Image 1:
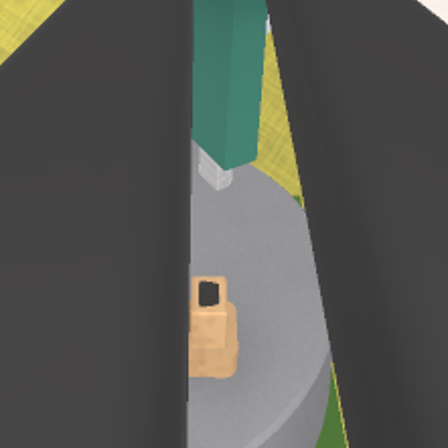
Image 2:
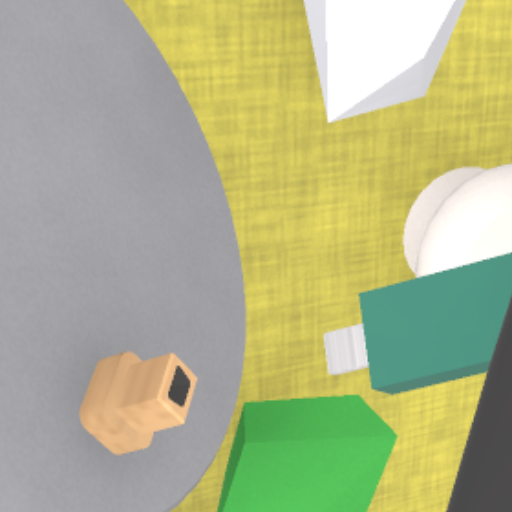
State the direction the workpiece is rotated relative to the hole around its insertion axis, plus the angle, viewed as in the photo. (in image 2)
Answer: counterclockwise, 31°

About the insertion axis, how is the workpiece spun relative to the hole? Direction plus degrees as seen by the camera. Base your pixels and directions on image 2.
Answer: CCW 31°

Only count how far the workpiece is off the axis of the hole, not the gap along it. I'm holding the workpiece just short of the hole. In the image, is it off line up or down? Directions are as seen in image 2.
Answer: down

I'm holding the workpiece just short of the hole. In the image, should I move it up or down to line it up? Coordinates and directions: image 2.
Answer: up

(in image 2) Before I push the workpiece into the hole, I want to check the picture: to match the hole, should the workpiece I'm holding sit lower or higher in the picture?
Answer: higher
